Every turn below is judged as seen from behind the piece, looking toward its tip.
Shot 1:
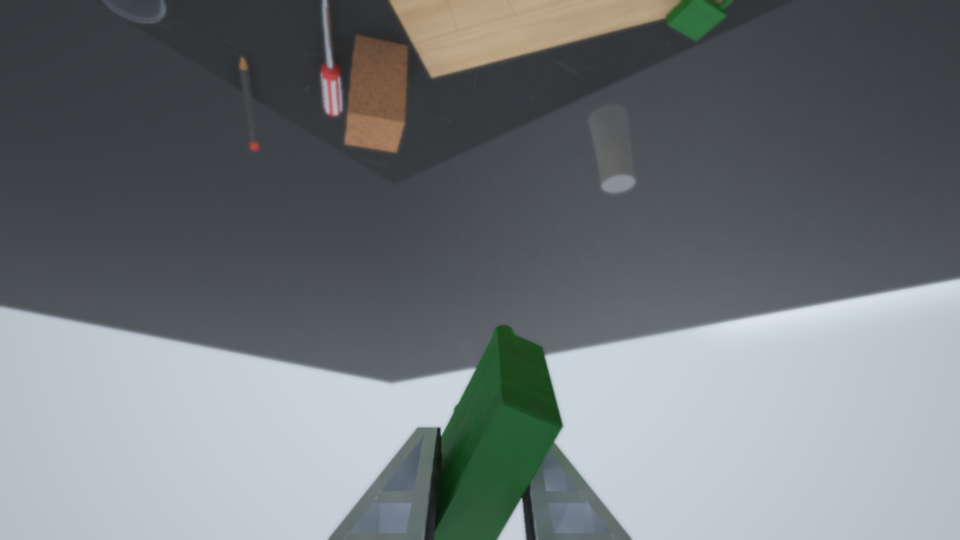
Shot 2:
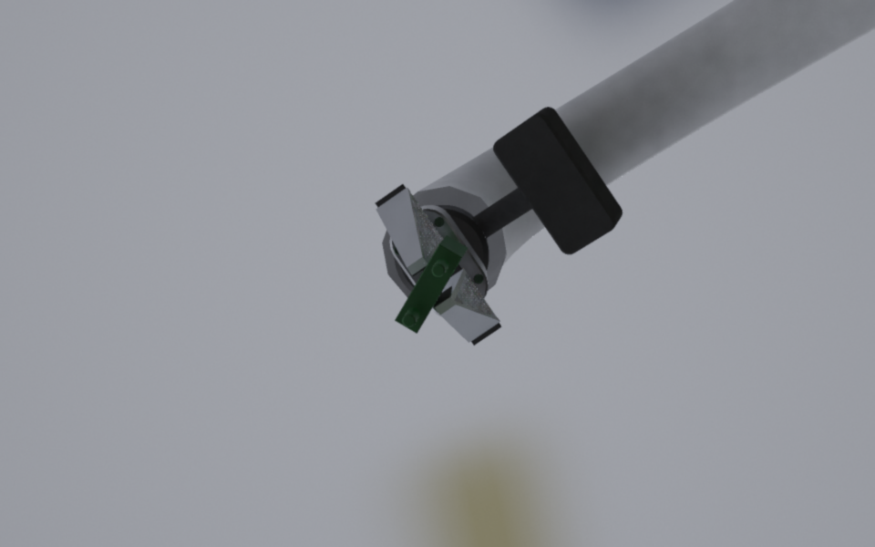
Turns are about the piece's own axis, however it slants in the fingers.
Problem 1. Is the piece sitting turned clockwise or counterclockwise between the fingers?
clockwise
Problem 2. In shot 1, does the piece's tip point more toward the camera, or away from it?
away
